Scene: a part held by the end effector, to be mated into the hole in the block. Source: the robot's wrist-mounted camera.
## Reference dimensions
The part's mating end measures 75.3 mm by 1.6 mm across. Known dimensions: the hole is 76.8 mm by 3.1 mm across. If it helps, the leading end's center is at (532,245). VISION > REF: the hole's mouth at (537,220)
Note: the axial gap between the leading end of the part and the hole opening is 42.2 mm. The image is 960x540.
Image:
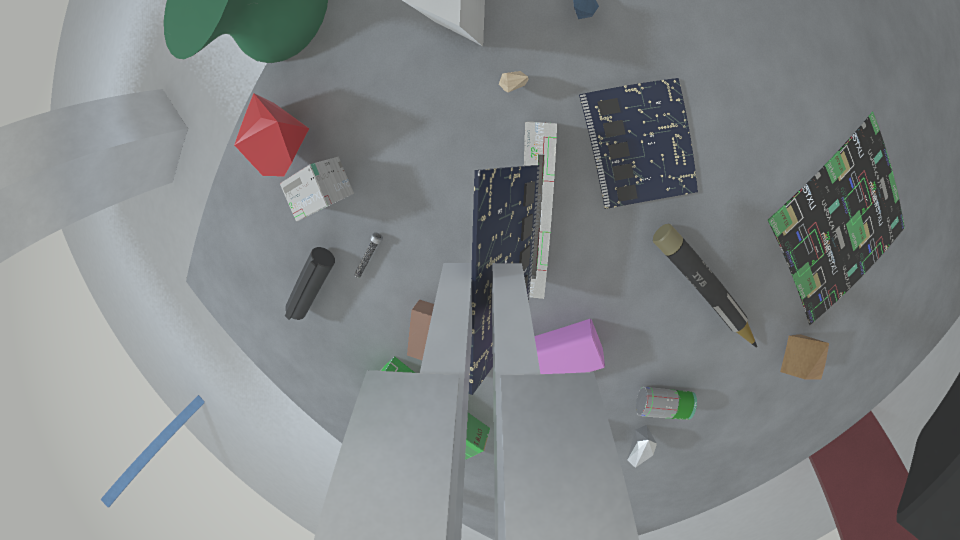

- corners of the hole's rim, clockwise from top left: (538,154), (544,155), (536,279), (531,278)
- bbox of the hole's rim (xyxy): [531, 154, 544, 279]
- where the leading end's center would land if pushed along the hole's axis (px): (537,219)
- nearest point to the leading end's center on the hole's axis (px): (532,245)
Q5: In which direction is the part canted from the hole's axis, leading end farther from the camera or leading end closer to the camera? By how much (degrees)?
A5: farther, 4°
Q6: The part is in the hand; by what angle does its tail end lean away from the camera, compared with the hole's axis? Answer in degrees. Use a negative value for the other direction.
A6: -4
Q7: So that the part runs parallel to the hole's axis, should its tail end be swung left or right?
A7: right
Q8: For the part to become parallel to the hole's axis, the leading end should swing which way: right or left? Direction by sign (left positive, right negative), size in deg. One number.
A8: 12
